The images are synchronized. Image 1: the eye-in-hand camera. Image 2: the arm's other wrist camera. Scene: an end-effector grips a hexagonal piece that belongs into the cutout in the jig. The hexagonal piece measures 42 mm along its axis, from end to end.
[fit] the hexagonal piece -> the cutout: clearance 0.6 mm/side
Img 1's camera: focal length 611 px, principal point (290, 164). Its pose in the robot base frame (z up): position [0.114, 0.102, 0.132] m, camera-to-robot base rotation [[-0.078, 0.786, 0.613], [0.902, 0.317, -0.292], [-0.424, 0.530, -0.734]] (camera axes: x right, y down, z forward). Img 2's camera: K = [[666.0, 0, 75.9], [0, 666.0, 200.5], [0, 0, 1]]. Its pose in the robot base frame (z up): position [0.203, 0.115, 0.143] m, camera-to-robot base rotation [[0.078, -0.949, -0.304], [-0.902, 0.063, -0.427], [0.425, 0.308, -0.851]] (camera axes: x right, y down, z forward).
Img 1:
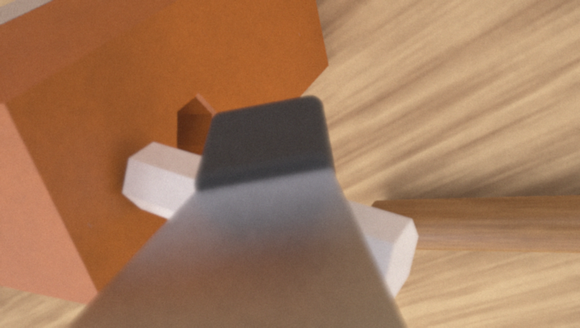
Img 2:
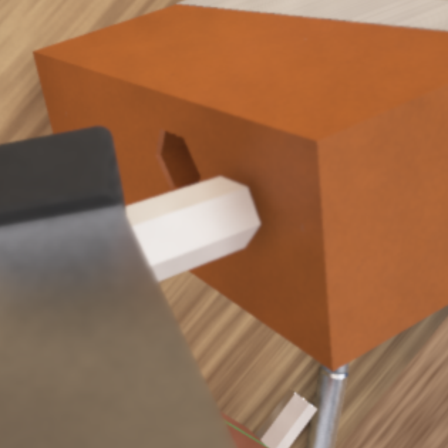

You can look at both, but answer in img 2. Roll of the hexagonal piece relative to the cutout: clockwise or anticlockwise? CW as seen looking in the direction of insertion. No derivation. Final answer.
Clockwise

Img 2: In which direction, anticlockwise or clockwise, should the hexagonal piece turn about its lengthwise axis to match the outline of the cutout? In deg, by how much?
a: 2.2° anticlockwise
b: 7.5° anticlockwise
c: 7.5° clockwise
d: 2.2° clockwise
a

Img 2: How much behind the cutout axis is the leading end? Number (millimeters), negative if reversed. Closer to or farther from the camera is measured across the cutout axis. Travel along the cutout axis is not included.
-14.0

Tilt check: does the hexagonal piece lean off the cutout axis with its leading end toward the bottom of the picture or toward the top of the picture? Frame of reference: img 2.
Down

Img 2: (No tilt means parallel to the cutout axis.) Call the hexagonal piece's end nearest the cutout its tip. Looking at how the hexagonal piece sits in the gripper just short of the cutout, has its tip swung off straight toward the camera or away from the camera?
Its tip has swung 10.1° away from the camera.

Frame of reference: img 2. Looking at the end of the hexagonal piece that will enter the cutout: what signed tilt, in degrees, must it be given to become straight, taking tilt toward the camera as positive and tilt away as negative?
10.1°
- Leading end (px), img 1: (147, 175)
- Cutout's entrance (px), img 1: (197, 130)
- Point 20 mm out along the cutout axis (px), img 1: (297, 132)
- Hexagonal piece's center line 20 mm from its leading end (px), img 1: (253, 210)
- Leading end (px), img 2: (232, 211)
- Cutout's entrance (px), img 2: (177, 165)
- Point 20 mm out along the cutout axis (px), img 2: (68, 210)
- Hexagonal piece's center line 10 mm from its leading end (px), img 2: (177, 231)
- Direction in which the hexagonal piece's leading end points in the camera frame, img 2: [0.85, -0.26, 0.46]
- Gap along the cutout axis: 2.1 mm
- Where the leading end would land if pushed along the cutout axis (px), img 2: (244, 206)
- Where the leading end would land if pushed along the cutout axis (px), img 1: (136, 174)

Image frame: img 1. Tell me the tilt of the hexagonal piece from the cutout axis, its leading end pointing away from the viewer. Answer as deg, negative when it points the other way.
0.7

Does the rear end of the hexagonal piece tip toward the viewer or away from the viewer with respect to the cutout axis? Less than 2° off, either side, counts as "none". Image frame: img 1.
none
